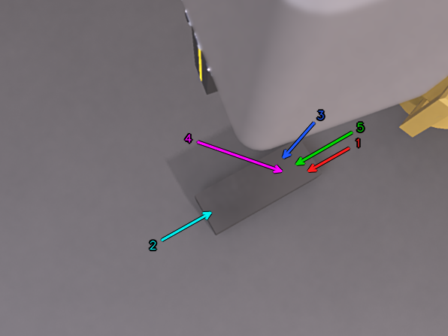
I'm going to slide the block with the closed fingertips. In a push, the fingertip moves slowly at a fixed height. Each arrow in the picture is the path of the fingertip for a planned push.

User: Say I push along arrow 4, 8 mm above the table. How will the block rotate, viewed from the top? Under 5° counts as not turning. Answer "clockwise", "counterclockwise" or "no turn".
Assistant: clockwise
